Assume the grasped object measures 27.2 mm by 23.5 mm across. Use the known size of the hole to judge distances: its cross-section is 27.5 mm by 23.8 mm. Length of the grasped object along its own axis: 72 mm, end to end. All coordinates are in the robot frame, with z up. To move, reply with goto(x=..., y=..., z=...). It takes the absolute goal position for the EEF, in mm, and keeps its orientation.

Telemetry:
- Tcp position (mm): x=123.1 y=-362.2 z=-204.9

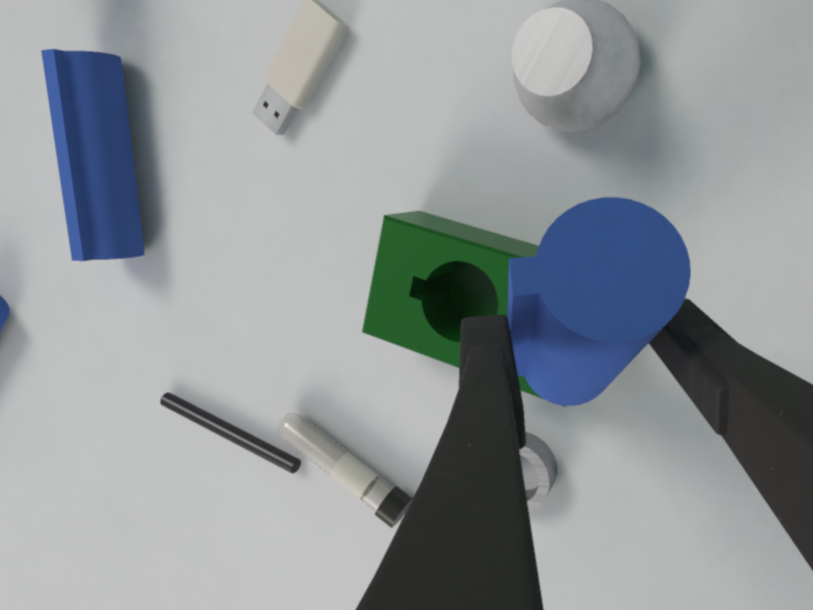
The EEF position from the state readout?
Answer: x=123.1 y=-362.2 z=-204.9
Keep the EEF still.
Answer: goto(x=123.1, y=-362.2, z=-204.9)
